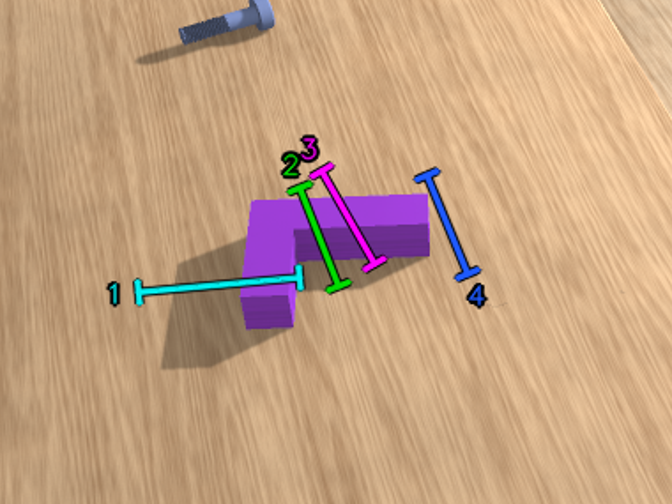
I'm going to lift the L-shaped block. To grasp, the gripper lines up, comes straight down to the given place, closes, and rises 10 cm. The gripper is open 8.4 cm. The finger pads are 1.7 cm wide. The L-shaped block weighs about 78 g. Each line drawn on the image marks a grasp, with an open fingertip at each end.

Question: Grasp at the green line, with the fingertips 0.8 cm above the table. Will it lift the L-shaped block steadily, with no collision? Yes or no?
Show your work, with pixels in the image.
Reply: Open fingertips: [299, 187] and [338, 286]
Way in: clear.
The fingers overlap it by 1.6 cm from their tips.
Width at the pads: 3.0 cm
Once gripped, the pads press on it head-on.
Weight: about 78 g
Center of mass: [317, 244], 1.2 cm horizontally from the middle of where it's gripped
The pads can hold that.
Answer: Yes
